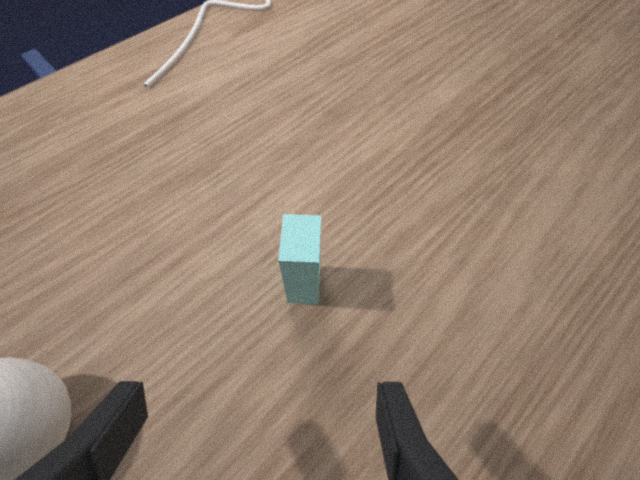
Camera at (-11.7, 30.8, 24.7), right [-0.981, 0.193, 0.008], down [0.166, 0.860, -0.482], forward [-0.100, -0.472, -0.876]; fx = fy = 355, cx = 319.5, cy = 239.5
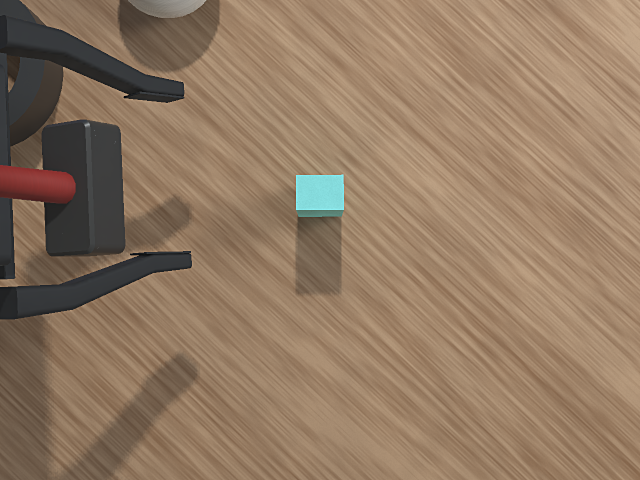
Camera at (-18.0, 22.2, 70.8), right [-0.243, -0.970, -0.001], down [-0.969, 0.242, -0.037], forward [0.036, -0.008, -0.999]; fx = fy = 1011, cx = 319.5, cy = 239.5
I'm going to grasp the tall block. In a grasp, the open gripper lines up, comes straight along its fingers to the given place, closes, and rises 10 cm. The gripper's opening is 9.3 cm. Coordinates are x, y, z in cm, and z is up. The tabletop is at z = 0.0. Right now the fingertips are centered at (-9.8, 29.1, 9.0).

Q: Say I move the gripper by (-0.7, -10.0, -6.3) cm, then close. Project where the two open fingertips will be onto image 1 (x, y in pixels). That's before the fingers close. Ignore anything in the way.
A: (199, 250) and (333, 251)

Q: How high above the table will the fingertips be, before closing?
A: 2.7 cm

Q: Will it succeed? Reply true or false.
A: true
